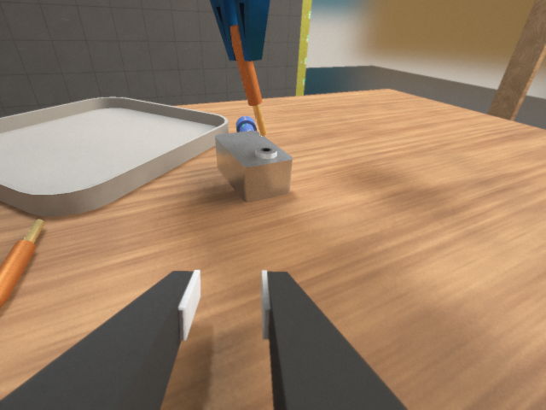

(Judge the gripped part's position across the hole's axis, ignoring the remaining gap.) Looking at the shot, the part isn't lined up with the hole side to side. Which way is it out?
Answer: Left
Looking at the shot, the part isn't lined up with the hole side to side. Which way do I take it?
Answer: Right
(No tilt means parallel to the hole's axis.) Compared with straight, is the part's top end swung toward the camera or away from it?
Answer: The top end is swung toward the camera.
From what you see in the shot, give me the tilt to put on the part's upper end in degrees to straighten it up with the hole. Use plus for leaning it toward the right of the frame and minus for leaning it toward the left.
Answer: 14°
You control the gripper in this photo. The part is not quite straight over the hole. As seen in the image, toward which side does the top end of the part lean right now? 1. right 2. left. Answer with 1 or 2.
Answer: 2
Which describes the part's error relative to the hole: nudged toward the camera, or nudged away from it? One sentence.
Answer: It's nudged toward the camera.
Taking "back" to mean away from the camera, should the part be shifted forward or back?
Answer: back
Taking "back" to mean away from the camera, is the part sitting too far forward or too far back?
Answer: too far forward
